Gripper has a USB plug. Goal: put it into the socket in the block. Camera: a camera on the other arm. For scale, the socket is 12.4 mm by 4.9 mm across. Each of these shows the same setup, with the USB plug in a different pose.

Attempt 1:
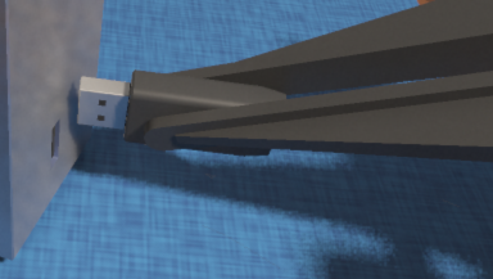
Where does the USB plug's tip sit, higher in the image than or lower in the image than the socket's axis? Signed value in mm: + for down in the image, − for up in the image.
-11.6
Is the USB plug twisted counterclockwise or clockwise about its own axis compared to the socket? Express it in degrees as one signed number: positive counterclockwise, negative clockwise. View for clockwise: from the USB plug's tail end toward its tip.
13
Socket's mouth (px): (55, 144)

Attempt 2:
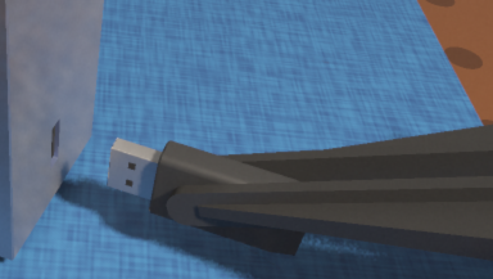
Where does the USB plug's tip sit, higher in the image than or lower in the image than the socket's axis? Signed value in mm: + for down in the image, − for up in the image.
0.0
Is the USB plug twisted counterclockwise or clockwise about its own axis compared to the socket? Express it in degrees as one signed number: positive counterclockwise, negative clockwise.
0
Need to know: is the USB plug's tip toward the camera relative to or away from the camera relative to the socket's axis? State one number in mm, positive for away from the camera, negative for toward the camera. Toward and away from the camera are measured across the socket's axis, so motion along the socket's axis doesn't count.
0.0
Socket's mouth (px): (55, 144)

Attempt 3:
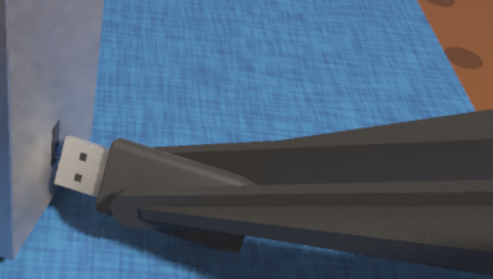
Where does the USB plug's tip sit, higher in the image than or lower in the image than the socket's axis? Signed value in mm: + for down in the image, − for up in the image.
3.1
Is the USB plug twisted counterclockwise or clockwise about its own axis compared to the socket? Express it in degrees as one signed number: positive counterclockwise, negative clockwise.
-30
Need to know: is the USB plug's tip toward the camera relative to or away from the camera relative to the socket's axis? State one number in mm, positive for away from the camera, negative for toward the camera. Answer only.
2.4
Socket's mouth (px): (55, 144)

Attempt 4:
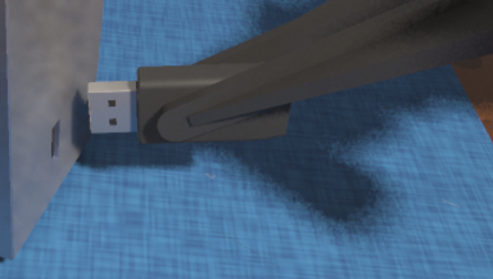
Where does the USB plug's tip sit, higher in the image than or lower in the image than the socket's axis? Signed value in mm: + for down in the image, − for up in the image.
-10.8
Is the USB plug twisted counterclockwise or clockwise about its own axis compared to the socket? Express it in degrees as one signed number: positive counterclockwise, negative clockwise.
0
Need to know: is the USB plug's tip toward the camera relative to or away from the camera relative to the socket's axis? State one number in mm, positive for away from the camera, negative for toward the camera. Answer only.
4.7
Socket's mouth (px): (55, 144)

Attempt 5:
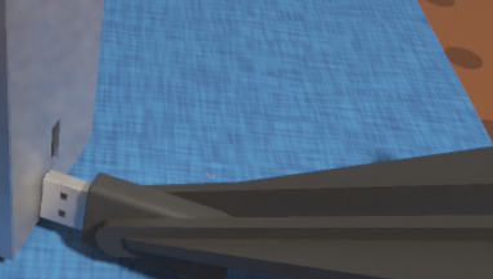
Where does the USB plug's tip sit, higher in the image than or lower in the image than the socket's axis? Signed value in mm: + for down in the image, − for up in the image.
12.3
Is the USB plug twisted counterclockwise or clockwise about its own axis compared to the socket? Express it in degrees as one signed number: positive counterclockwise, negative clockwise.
-7
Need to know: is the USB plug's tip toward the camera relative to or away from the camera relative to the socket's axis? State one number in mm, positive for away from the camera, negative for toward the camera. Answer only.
1.1
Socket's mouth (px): (55, 144)

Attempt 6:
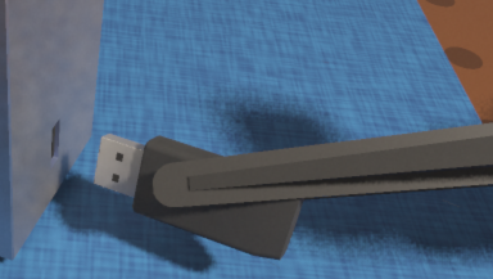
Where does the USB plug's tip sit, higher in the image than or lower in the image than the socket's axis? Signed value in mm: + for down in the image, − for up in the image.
-0.1
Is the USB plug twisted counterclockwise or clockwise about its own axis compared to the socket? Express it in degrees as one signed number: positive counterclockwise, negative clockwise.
-21
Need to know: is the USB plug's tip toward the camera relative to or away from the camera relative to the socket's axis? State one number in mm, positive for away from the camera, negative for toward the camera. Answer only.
0.0
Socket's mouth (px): (55, 144)

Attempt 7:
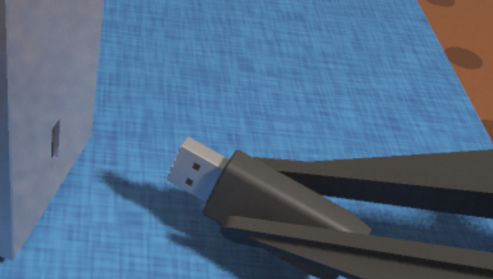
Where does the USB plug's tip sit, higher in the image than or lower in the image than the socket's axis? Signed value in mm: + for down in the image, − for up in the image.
-5.6
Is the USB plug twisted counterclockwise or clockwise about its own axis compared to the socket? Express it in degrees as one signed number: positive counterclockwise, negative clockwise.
0
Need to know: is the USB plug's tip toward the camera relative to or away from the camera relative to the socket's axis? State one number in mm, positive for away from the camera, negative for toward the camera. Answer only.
6.4
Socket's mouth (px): (55, 144)

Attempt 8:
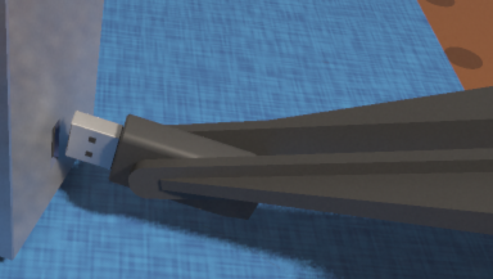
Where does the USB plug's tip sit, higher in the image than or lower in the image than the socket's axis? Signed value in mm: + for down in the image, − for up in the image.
-3.6
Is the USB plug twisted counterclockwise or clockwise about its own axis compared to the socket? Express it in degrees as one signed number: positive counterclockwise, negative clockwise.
10
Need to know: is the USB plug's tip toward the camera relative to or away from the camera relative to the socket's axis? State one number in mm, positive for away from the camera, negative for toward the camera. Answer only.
-0.7
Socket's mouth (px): (55, 144)
